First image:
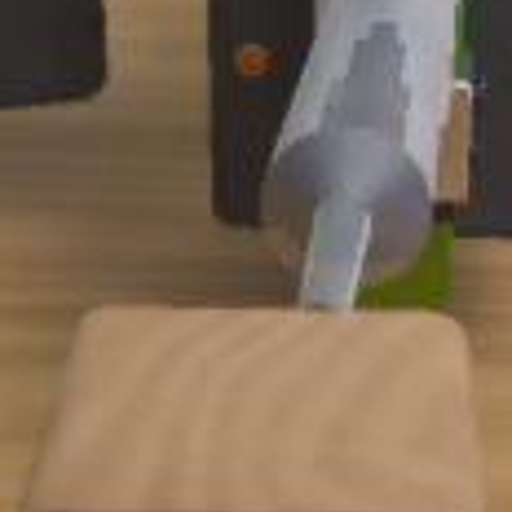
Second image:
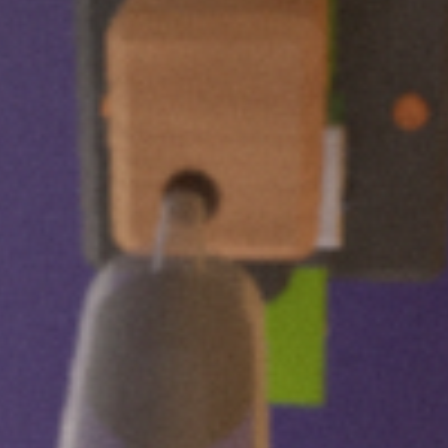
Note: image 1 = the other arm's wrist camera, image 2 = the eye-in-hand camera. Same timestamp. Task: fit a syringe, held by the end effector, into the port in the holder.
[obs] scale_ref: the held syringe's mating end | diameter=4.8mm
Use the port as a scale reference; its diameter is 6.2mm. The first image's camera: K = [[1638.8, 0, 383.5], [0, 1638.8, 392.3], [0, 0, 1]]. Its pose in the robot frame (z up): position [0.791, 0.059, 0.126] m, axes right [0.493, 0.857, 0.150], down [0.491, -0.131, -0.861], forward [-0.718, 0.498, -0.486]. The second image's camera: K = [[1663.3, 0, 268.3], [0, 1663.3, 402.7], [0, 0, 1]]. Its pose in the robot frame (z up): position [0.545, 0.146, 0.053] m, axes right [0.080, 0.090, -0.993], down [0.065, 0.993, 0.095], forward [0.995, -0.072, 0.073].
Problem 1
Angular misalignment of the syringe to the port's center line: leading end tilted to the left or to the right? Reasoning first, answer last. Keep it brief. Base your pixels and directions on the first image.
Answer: Leading end at (319, 327)
50 mm back along its center line: (365, 119)
If it were straight, that would be at (332, 84)
The difference has a component of 34.6 px to the right
At about 10.04 px/mm, that's 34.6 / 10.04 = 3.4 mm
Its rear end leans asin(3.4 / 50) = 4° that way, so its leading end points to the left
=> Left

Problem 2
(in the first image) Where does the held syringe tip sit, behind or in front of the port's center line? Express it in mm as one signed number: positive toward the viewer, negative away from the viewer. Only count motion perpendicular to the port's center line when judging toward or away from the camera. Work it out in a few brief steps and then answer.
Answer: The first image: leading end at (319, 327), port at (356, 407)
The second image: leading end at (182, 208), port at (191, 197)
Let g be the gap along the axis, d the offset away from the first image's camera, and s the offset to the right in the first image
s ≈ -2.8 mm
In the first image it looks 5.8 mm out along the axis: 0.52 g - 0.85 d - 0.02 s = 5.8
In the second image it looks -0.5 mm across the axis (right is positive): 0.96 d + 0.29 s = -0.5
Solving: g = 11.6 mm, d = 0.3 mm
=> -0.3

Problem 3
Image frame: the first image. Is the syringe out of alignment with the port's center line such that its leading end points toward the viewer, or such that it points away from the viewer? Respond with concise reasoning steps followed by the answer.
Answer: Leading end at (319, 327)
50 mm back along its center line: (365, 119)
If it were straight, that would be at (332, 84)
The difference has a component of 32.2 px away from the viewer
At about 9.52 px/mm, that's 32.2 / 9.52 = 3.4 mm
Its rear end leans asin(3.4 / 50) = 4° that way, so its leading end points toward the viewer
=> Toward

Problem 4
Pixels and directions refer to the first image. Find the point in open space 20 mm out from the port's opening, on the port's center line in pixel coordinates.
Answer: (358, 272)

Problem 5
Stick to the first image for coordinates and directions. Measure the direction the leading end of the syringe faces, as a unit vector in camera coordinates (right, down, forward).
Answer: [-0.06, 0.45, -0.89]

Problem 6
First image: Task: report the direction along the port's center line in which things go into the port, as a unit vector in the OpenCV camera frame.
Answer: [0.01, 0.52, -0.86]

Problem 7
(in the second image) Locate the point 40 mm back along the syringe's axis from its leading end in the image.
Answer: (167, 418)

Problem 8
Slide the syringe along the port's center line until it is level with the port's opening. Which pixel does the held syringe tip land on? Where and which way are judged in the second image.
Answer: (193, 171)

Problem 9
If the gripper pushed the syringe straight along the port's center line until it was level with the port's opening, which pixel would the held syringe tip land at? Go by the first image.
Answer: (315, 410)

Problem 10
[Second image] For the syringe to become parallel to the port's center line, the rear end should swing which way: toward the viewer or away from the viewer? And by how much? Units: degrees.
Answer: Toward, 3 degrees

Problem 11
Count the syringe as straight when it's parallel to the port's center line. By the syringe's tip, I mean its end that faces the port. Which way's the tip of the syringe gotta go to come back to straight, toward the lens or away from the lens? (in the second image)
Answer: Away
